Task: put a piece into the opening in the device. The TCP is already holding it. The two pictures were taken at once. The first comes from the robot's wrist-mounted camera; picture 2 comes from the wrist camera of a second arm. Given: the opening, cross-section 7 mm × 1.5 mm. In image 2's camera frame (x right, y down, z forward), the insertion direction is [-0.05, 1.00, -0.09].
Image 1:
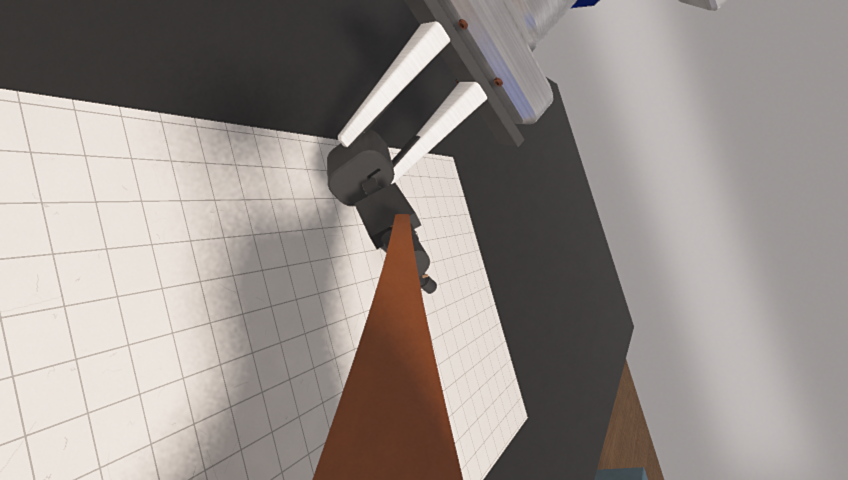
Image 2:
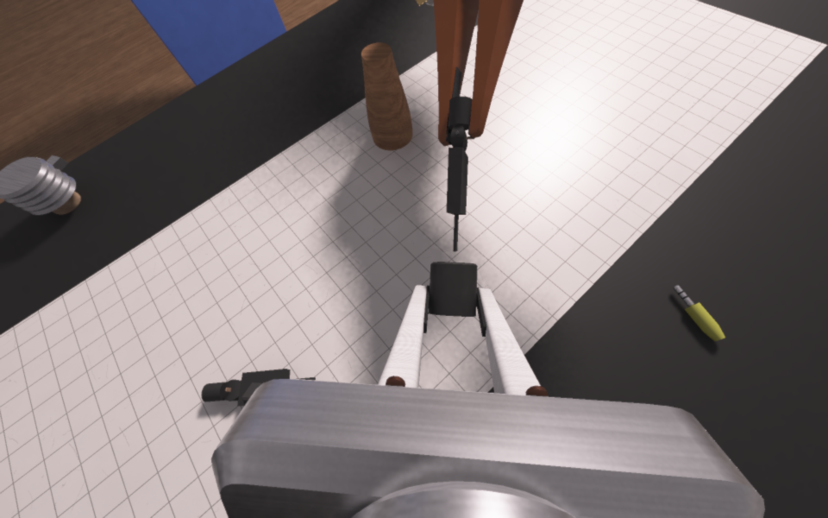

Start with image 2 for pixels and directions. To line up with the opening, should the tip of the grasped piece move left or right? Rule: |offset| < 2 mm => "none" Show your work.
Leading end at (455, 251), opening at (452, 263)
Gap along the axis ≈ 6.0 mm
Pushed straight in, it lands at (454, 263)
Its miss has a component of 2.6 px right
Scale that way ≈ 2.14 px/mm
Offset = 2.6 / 2.14 = 1.2 mm
Final answer: none
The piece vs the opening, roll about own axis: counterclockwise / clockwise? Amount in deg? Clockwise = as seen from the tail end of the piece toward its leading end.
13 degrees clockwise
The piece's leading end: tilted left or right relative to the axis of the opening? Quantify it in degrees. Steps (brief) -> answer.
Leading end at (455, 251)
50 mm back along its center line: (459, 143)
If it were straight, that would be at (459, 150)
The difference has a component of 0.0 px left
At about 2.12 px/mm, that's 0.0 / 2.12 = 0.0 mm
Its tail end leans asin(0.0 / 50) = 0° that way
Final answer: 0 degrees
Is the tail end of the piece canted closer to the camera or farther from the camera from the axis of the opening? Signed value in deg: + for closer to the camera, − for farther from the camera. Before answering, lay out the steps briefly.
Leading end at (455, 251)
50 mm back along its center line: (459, 143)
If it were straight, that would be at (459, 150)
The difference has a component of 8.0 px closer to the camera
At about 0.92 px/mm, that's 8.0 / 0.92 = 8.7 mm
Its tail end leans asin(8.7 / 50) = 10° that way, so its leading end points farther from the camera
Final answer: 10
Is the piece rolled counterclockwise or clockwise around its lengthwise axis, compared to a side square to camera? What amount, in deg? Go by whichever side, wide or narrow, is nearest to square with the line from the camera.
Unclear from this view: probably between 20 degrees clockwise and 13 degrees counterclockwise. A closer look or another angle would help.
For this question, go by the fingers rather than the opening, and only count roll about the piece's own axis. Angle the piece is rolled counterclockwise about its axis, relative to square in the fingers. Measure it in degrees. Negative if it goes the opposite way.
22
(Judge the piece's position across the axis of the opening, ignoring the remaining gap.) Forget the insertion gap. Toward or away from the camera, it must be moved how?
Toward the camera
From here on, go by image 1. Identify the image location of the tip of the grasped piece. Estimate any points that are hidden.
(368, 181)
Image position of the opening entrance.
(373, 173)
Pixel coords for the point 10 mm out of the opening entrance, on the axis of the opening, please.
(375, 184)
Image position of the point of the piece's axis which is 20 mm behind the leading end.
(379, 201)
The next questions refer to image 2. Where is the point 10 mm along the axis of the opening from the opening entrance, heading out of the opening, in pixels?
(452, 242)
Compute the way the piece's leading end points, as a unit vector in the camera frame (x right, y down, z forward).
[-0.03, 1.00, 0.09]
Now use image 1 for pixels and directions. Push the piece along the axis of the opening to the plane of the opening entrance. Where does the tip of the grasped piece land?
(367, 175)
